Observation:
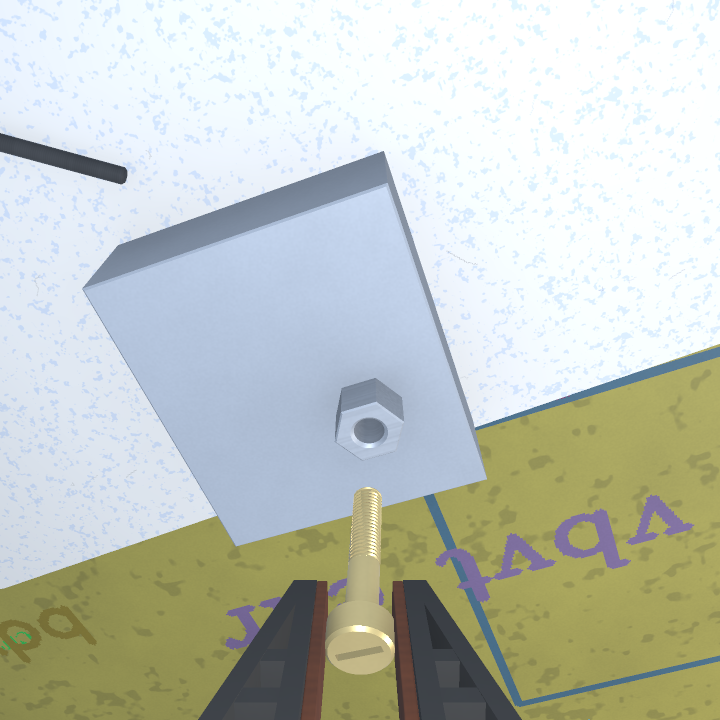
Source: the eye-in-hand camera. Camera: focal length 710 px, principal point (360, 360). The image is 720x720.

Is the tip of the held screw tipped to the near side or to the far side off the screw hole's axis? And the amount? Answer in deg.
1.0° to the far side
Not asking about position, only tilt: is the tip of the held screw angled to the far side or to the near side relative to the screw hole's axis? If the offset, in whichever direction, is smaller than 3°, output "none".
none
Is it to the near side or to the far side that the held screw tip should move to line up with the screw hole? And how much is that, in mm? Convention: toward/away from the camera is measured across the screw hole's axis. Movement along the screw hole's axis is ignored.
0 mm
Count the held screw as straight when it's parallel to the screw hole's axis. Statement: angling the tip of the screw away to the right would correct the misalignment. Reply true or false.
false
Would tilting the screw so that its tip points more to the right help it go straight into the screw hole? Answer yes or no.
no
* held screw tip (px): (367, 497)
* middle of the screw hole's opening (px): (369, 433)
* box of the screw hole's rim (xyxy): [353, 420, 384, 445]
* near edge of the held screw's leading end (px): (367, 486)
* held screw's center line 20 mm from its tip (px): (363, 569)
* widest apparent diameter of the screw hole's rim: 31 px
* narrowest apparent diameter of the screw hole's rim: 25 px
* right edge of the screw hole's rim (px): (384, 432)
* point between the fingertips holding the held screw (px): (360, 603)
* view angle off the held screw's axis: 39.8°
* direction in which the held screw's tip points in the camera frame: [0.05, -0.48, 0.87]
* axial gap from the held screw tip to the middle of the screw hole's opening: 23 mm
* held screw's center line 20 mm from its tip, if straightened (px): (368, 570)
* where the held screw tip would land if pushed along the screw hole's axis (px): (366, 432)
